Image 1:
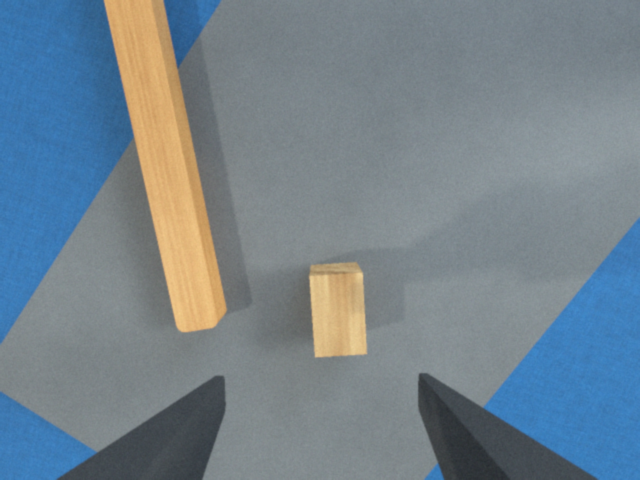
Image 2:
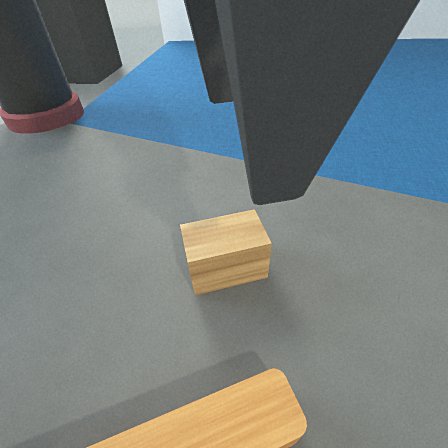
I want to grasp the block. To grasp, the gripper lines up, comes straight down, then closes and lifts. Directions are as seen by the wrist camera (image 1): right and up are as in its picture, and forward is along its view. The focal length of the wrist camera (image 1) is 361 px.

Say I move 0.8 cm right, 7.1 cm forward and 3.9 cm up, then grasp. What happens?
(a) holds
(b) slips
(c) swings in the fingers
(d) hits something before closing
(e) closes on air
a

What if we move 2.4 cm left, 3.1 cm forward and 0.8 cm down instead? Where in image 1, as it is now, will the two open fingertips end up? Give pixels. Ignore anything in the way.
(191, 380) and (347, 378)

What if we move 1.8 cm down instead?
(225, 439) and (418, 437)

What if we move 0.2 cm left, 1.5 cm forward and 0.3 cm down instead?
(229, 385) and (403, 383)

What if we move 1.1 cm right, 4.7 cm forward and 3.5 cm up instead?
(272, 283) and (415, 282)
